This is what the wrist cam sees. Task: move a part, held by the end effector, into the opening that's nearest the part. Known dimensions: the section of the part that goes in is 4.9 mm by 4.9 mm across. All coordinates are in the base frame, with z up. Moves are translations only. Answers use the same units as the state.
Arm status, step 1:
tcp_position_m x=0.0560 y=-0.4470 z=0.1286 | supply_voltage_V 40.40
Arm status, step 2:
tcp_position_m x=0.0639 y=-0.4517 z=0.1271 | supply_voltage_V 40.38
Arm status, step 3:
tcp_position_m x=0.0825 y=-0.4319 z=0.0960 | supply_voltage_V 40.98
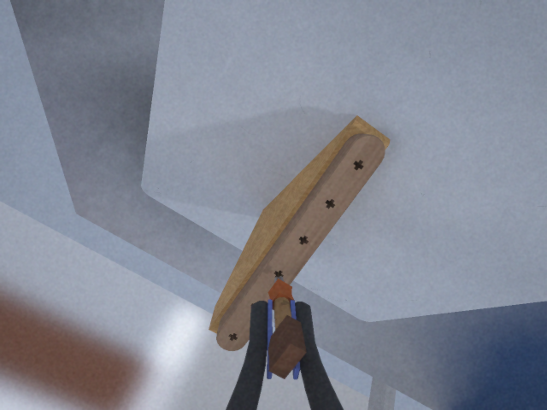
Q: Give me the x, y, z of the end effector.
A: x=0.0825 y=-0.4319 z=0.0960
